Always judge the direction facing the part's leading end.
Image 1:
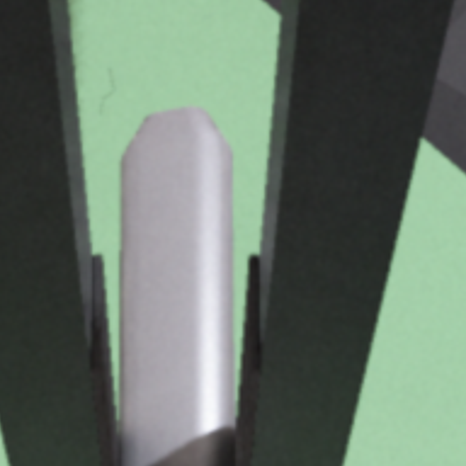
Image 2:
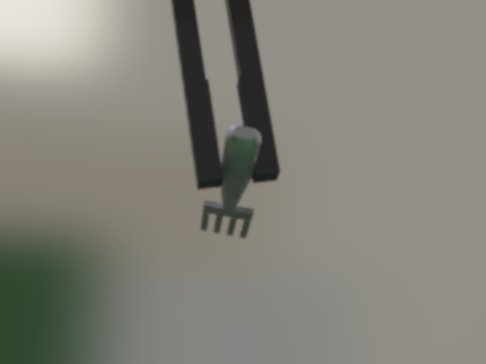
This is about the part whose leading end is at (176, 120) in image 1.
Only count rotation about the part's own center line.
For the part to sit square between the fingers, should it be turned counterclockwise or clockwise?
counterclockwise
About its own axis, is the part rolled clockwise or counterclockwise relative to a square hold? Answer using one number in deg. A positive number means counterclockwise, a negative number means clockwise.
-17.7
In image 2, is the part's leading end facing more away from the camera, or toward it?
toward
